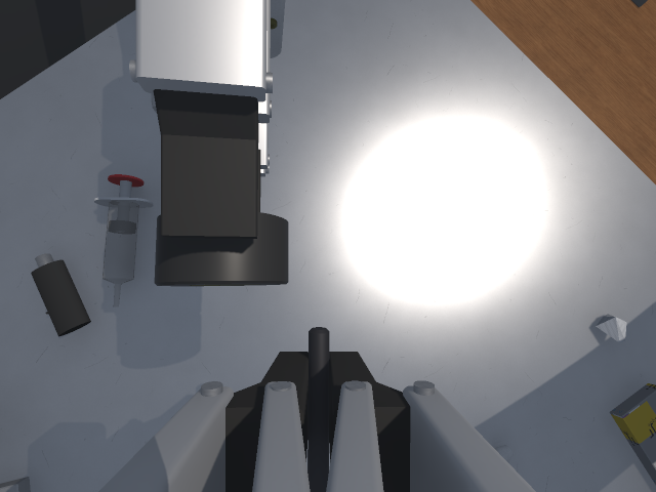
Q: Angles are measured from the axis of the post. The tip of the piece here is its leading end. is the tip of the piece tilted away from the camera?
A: no
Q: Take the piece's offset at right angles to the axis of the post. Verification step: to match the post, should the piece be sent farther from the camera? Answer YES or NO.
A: NO
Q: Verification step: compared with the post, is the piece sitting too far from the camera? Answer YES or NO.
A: YES
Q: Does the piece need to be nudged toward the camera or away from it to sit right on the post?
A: Toward it
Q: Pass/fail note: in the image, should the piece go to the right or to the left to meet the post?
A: To the right
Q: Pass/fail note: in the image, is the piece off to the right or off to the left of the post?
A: Off to the left
